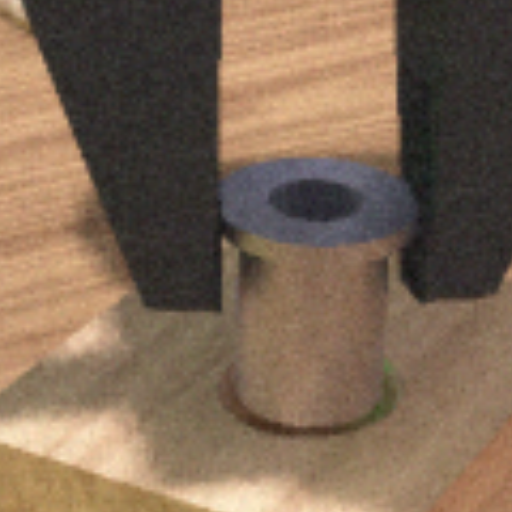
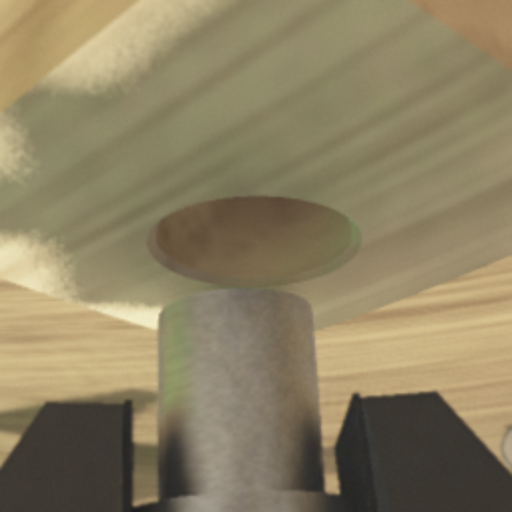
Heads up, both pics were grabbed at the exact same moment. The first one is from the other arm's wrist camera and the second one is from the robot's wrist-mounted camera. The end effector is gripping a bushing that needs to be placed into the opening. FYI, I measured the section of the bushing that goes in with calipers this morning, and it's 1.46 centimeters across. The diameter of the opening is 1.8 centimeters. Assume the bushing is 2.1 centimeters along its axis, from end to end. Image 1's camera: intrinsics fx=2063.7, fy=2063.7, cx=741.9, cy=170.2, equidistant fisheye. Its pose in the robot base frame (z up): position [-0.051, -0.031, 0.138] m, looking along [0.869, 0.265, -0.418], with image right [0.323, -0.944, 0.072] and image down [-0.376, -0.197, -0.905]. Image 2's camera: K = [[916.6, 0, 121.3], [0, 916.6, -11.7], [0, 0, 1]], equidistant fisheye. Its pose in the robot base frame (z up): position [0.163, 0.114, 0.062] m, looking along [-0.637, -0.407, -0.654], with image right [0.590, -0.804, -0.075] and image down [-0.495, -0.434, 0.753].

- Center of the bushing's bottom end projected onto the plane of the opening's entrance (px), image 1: (310, 424)

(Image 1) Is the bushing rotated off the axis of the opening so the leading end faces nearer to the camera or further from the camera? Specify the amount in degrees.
Nearer, 0.5°

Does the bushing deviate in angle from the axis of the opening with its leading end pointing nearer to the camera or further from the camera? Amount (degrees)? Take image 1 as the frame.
Nearer, 0.5°
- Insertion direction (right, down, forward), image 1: [-0.07, 0.91, 0.42]
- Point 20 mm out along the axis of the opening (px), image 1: (305, 213)
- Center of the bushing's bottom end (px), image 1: (309, 388)
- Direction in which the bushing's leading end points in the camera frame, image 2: [0.02, -0.75, 0.66]
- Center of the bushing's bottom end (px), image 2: (235, 316)
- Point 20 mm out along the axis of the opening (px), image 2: (251, 463)
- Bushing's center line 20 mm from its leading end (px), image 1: (315, 206)

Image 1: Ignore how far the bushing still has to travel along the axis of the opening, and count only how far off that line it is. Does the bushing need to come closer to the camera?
No.

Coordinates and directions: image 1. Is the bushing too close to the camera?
Yes.
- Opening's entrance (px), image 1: (310, 387)
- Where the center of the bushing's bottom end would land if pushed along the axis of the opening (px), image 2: (236, 276)
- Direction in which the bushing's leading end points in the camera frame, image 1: [-0.12, 0.91, 0.40]

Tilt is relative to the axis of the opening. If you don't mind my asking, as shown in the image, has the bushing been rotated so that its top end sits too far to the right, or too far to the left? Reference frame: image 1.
Its top end sits 3.2° too far to the right.

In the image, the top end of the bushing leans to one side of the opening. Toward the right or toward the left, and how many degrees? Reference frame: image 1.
Toward the right, 3.2°
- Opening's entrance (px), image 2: (254, 246)

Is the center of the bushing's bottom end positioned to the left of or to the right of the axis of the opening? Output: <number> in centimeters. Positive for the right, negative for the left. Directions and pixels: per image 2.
-0.17

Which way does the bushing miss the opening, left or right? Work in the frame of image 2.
left
